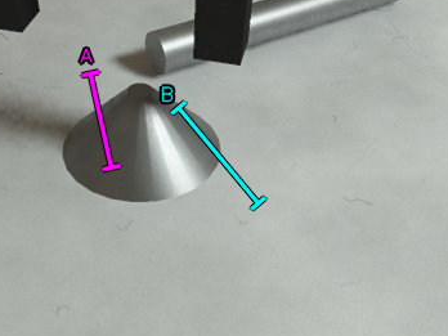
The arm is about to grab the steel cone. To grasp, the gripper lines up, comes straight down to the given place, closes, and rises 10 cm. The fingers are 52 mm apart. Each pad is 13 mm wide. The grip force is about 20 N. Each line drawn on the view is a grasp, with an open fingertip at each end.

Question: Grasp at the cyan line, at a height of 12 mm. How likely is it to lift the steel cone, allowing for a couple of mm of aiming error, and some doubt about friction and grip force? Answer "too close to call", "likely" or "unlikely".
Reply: unlikely
